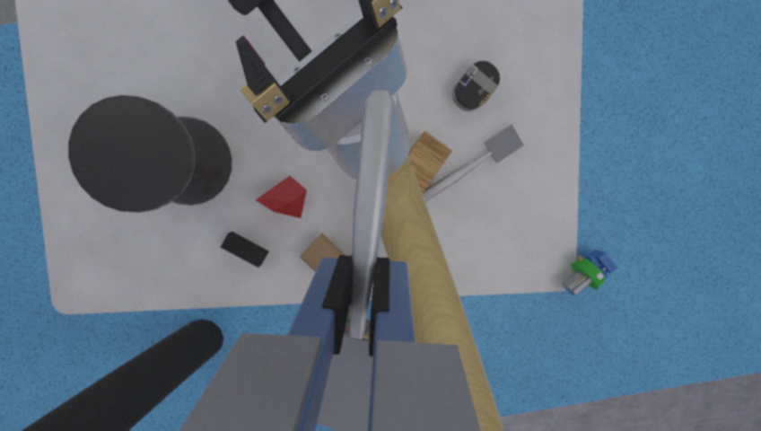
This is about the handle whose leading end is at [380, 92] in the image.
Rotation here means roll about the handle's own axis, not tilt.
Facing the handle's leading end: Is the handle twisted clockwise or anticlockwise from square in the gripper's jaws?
clockwise
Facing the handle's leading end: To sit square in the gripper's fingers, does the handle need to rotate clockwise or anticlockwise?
anticlockwise
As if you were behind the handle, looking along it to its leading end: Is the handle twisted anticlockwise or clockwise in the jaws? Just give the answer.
anticlockwise
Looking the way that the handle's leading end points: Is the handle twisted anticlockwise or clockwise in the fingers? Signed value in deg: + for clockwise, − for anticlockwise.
-18.3
